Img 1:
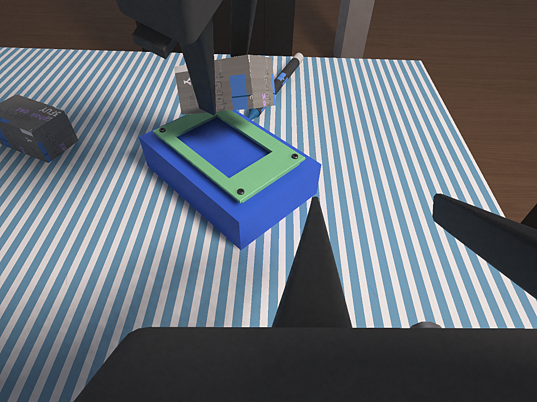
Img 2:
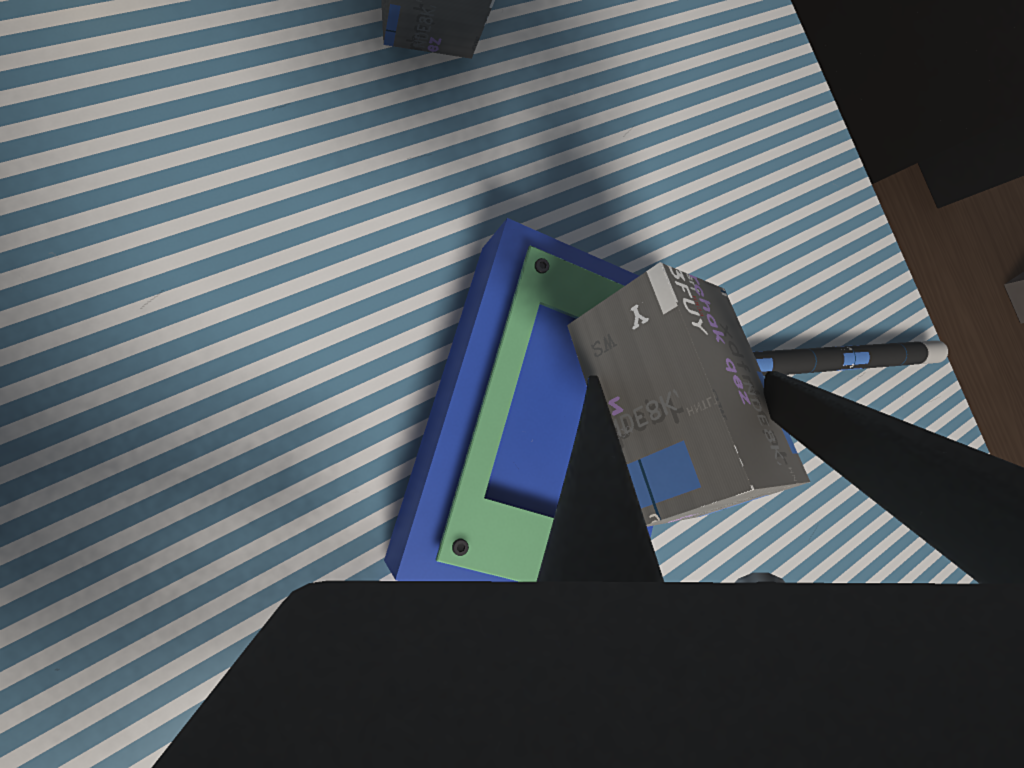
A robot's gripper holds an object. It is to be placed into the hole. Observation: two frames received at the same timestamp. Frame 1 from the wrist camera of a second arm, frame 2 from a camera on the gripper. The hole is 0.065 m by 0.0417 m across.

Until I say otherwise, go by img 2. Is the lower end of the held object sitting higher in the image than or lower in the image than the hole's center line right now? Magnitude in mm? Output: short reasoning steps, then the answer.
Leading end at (634, 422), hole at (571, 416)
Gap along the axis ≈ 25.5 mm
Pushed straight in, it lands at (594, 425)
Its miss has a component of 10.8 px toward the bottom of the picture
Scale that way ≈ 3.09 px/mm
Offset = 10.8 / 3.09 = 3.5 mm
Answer: 3.5 mm lower
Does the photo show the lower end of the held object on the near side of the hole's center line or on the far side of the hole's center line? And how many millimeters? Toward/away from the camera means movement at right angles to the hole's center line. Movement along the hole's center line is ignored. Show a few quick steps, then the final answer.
Img 2: leading end at (634, 422), hole at (571, 416)
Img 1: leading end at (229, 110), hole at (222, 143)
Let g be the gap along the axis, d the offset away from img 2's camera, and s the offset downward in img 2
s ≈ 3.5 mm
In img 2 it looks 17.7 mm out along the axis: 0.42 g + 0.91 d - 0.02 s = 17.7
In img 1 it looks 23.0 mm out along the axis: 0.79 g + 0.52 d - 0.32 s = 23.0
Solving: g = 25.4 mm, d = 7.8 mm
Answer: 7.8 mm to the far side
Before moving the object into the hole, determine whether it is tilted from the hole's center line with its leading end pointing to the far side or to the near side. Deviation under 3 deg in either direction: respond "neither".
near side
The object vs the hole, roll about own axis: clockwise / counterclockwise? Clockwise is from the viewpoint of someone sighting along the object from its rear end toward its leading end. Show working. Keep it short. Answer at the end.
Across its leading end, its midline runs from (604, 333) to (669, 522)
Matched to the hole, that would run from (626, 343) to (645, 518)
So it's rolled about 22° counterclockwise
Answer: counterclockwise
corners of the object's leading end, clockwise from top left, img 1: (181, 114), (209, 111), (276, 105), (253, 108)
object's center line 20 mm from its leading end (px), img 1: (225, 80)
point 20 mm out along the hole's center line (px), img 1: (220, 121)
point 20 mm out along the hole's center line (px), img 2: (600, 413)
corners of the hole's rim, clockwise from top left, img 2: (540, 301), (648, 345), (603, 532), (483, 498)
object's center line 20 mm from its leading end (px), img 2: (694, 393)
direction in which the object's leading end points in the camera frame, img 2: [-0.65, 0.42, 0.63]
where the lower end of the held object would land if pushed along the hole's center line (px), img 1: (231, 138)
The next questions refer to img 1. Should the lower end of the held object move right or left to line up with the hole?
left
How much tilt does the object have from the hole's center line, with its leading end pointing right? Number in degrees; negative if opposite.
2
